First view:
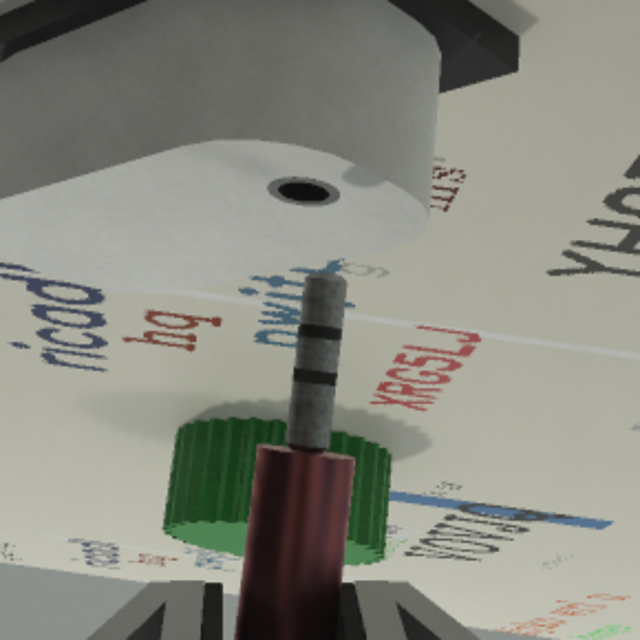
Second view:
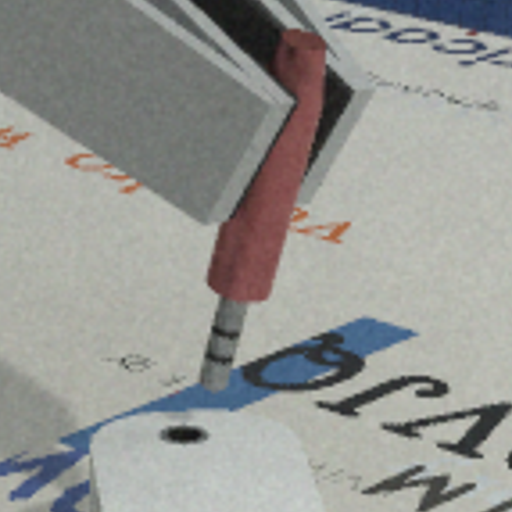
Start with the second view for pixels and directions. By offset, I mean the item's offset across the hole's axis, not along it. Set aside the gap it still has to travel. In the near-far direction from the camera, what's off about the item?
It's too far from the camera.
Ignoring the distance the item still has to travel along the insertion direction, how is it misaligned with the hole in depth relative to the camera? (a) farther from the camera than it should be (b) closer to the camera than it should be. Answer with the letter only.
a
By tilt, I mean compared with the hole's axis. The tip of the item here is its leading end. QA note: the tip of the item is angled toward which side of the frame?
Left
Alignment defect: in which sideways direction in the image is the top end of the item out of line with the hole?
Right
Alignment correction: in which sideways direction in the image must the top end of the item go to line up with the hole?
Left
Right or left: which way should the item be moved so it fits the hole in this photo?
left
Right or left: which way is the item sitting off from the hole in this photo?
right
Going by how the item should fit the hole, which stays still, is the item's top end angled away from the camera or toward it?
The top end is angled 10 degrees toward the camera.
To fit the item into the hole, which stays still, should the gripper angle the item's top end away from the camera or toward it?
Angle the top end 10 degrees away from the camera.
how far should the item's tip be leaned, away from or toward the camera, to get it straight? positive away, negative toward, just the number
-10°
